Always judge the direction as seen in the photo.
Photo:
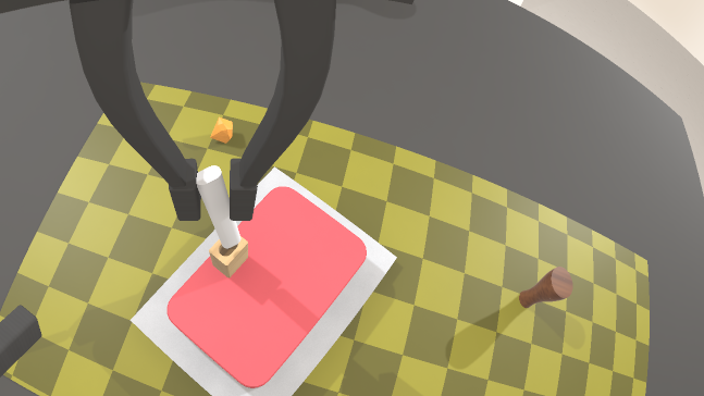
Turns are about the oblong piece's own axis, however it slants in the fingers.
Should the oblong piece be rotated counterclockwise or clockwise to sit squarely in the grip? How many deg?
26° clockwise

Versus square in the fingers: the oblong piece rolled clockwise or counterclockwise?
Counterclockwise
